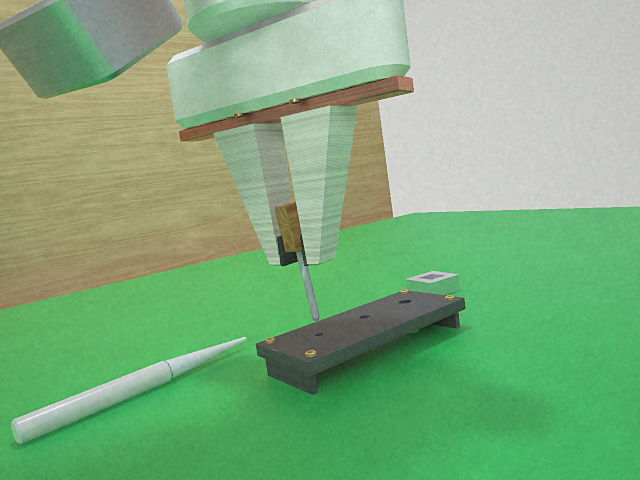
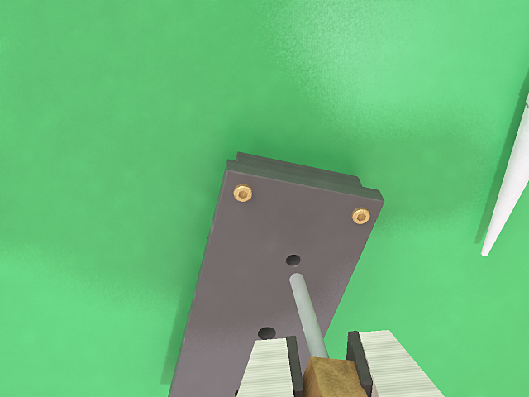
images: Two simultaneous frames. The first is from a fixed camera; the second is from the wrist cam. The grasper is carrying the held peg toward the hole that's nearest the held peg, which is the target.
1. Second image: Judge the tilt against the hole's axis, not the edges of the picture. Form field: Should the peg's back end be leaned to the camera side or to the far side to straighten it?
The back end should be leaned 2.7° to the far side.
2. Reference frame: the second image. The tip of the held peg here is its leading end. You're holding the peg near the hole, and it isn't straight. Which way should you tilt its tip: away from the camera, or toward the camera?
toward
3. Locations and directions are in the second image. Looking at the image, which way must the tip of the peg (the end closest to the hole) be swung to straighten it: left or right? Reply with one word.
right
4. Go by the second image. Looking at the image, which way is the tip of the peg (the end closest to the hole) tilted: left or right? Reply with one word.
left
